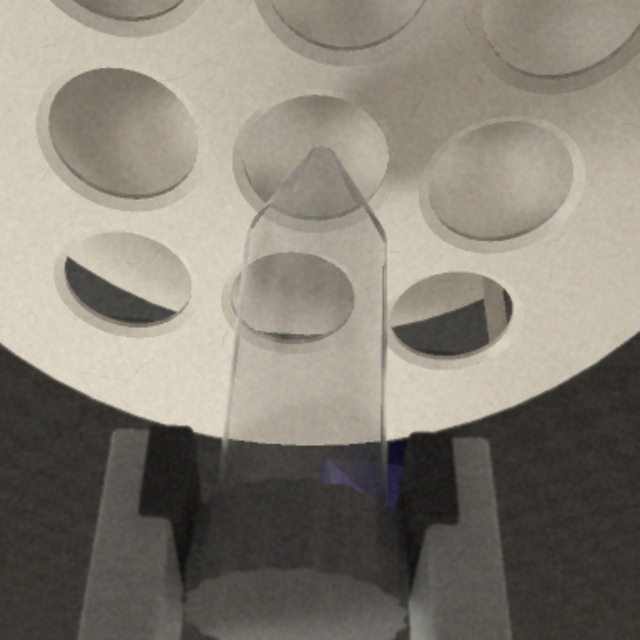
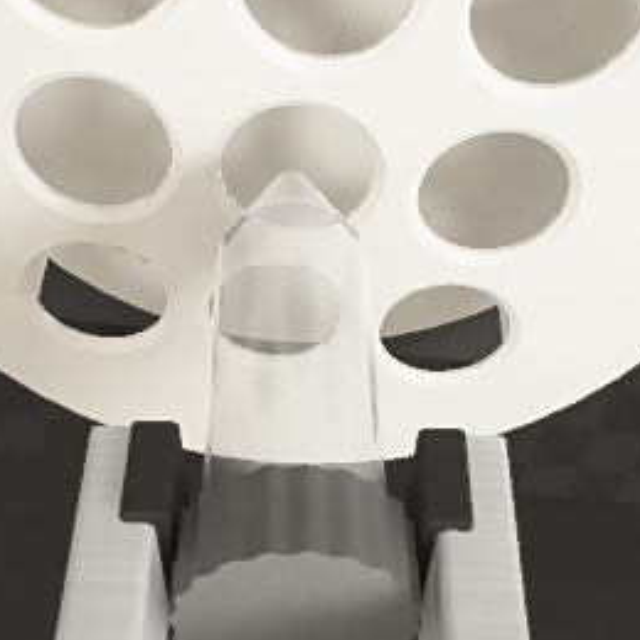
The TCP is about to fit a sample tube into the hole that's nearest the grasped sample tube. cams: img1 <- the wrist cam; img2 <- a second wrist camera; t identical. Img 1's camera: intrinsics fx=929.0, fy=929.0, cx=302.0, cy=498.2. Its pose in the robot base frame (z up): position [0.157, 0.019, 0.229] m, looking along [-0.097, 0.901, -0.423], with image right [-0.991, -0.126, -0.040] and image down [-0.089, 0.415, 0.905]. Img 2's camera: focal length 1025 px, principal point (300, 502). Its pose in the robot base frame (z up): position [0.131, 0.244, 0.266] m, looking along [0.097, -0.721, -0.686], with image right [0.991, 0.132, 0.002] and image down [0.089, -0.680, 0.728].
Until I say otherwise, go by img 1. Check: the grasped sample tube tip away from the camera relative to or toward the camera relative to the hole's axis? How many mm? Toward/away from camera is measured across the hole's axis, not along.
toward, 1.6 mm
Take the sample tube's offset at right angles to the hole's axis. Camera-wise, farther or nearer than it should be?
Nearer
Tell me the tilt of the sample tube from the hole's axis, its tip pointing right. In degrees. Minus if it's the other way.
2
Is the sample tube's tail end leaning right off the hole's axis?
no
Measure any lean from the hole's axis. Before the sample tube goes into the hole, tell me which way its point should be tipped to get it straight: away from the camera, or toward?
Away
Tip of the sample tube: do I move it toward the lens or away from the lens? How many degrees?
Away from the lens, 4°
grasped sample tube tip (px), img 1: (321, 160)
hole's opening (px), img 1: (315, 166)
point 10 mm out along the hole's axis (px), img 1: (315, 200)
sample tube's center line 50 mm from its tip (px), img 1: (308, 372)
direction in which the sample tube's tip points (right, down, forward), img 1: [0.05, -0.87, 0.50]
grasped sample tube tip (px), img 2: (290, 186)
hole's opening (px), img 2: (296, 177)
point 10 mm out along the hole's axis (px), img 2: (295, 214)
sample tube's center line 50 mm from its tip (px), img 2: (293, 383)
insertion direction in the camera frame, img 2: [0.02, -0.83, 0.56]
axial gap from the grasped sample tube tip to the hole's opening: 0.4 mm
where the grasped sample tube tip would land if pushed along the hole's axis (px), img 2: (290, 184)
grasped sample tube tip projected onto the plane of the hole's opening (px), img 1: (321, 159)
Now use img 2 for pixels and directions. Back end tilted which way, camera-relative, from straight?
Toward the camera.
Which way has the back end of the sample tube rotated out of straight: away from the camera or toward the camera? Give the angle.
Toward the camera, 4°
